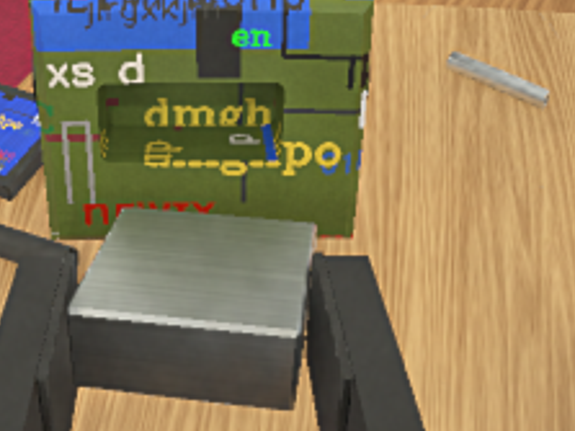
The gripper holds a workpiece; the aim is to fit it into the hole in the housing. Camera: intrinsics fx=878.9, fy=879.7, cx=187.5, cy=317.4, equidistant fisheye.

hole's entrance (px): [190, 122]
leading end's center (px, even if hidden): [217, 249]
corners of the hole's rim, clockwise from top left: [96, 83], [285, 82], [281, 161], [100, 162]
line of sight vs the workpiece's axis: 30 degrees
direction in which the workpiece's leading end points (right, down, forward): [0.19, -0.54, 0.82]
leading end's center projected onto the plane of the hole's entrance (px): [214, 175]
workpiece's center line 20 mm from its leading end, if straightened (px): [221, 325]

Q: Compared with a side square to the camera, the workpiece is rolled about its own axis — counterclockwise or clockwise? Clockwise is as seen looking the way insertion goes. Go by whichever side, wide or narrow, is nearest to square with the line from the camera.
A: counterclockwise

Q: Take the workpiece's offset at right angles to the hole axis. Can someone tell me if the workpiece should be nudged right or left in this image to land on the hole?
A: It should be nudged left.

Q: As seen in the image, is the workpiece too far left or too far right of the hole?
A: Too far right

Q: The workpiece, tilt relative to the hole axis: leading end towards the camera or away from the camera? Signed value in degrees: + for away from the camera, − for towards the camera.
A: 3

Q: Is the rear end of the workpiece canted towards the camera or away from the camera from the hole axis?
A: towards

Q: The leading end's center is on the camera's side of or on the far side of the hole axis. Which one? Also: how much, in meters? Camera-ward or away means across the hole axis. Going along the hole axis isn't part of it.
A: 0.0105 m to the far side

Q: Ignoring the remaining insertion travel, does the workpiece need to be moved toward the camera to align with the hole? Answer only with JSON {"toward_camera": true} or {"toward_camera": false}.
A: {"toward_camera": true}

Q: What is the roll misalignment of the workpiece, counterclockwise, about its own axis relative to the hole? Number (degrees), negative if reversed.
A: 0

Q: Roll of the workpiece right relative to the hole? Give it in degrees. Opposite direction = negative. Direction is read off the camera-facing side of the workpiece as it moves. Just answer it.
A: 0

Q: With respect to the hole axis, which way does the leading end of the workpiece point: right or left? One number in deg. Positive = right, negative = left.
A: 11
